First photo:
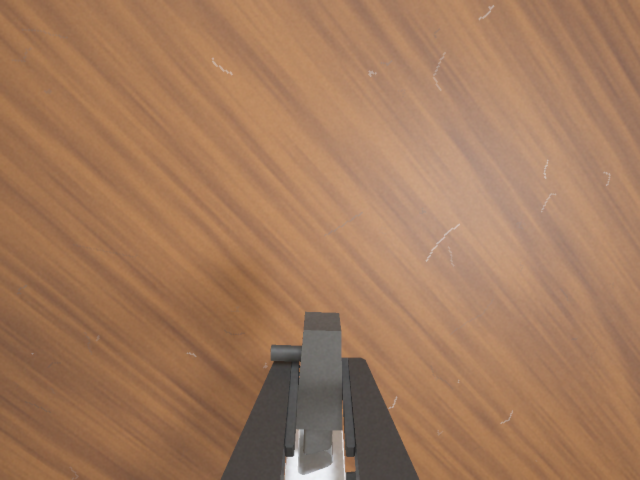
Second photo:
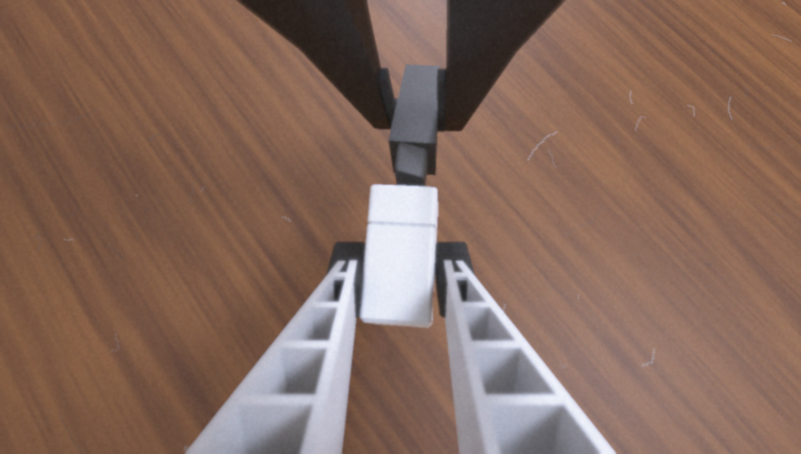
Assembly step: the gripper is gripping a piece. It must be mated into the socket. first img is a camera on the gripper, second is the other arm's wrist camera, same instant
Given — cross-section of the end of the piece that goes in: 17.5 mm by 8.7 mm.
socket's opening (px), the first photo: [315, 447]
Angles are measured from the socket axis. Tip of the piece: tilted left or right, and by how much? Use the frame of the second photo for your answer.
Left by 3°
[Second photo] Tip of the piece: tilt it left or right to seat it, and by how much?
Right by 3°
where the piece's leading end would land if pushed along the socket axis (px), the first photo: [317, 447]
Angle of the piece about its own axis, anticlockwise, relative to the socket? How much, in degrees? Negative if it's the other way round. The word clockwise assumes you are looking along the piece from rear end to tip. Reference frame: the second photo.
0
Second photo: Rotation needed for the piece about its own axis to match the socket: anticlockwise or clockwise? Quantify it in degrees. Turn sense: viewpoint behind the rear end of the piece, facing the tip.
0°
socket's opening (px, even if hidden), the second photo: [406, 199]
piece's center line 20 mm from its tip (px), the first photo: [319, 380]
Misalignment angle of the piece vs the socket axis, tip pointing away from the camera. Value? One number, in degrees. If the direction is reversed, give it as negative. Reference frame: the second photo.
-10
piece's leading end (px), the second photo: [410, 185]
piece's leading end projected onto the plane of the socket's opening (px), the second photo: [409, 199]
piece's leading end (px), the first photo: [317, 437]
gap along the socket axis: 4.4 mm
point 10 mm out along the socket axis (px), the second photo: [408, 167]
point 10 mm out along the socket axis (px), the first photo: [315, 424]
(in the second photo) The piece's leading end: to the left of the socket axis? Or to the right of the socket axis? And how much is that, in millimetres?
0.7 mm right
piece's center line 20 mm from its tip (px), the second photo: [416, 129]
